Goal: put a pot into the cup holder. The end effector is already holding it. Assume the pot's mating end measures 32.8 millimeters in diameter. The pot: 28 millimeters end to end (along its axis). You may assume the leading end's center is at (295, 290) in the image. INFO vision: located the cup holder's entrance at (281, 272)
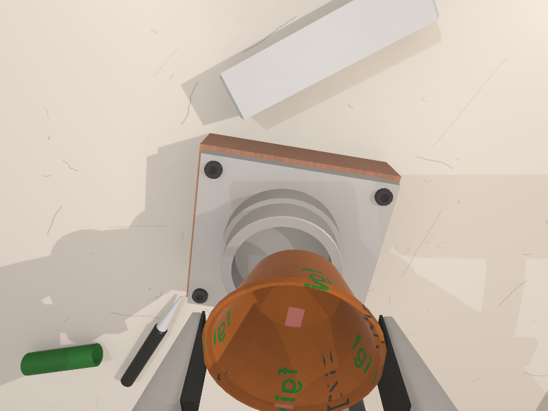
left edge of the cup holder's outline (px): (231, 274)
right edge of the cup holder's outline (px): (332, 271)
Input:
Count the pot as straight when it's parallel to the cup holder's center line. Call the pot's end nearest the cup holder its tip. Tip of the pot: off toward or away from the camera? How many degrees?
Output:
Toward, 4°
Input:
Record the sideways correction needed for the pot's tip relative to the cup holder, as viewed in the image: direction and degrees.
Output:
Left, 5°
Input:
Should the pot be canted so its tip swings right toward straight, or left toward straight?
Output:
Left
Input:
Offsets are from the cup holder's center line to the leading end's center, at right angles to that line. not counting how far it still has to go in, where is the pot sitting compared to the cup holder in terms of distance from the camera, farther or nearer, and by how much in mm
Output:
farther, 1.7 mm
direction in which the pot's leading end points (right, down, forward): [0.09, -0.43, 0.90]
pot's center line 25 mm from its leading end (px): (292, 347)
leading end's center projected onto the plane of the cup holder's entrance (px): (294, 276)
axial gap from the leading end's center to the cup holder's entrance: 8.8 mm
